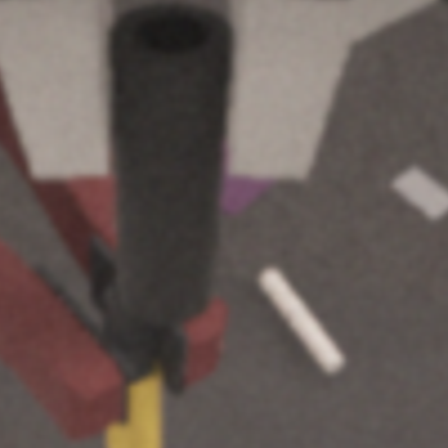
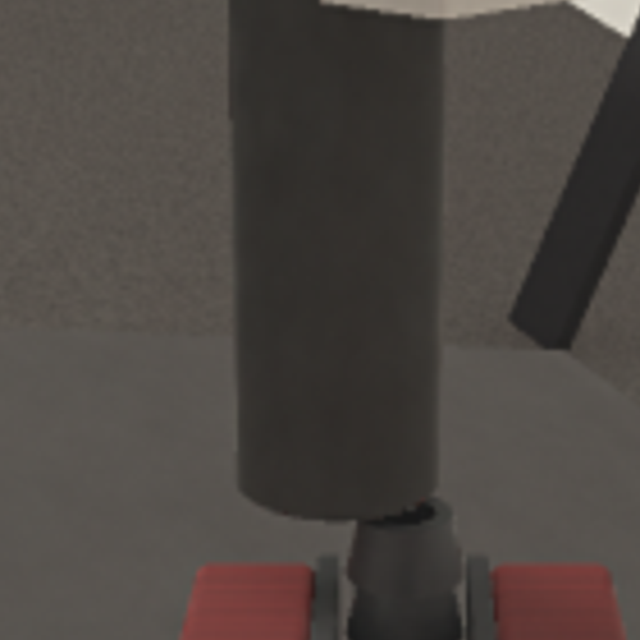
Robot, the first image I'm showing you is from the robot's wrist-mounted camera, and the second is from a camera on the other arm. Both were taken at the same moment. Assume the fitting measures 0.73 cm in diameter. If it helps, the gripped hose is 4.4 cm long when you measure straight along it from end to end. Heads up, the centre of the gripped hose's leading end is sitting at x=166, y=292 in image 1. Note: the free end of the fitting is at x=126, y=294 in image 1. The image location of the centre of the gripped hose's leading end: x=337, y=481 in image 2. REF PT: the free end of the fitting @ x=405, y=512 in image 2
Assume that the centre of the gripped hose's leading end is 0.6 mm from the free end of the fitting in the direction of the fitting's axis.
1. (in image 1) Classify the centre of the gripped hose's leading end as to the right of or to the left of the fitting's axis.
right
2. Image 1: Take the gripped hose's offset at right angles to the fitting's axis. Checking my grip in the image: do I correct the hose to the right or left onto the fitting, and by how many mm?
Left, 5.2 mm
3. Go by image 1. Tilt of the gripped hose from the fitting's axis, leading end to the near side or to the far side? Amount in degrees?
0.9° to the far side
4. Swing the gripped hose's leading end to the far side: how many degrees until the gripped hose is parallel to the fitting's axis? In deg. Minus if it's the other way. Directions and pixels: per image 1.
-0.9
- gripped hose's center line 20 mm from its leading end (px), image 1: x=168, y=188
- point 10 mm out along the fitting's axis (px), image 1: x=124, y=244
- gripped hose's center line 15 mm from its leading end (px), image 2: x=338, y=246
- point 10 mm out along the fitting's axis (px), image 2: x=407, y=355
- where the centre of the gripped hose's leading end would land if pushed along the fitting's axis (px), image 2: x=337, y=490
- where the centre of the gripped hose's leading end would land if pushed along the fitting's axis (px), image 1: x=166, y=295
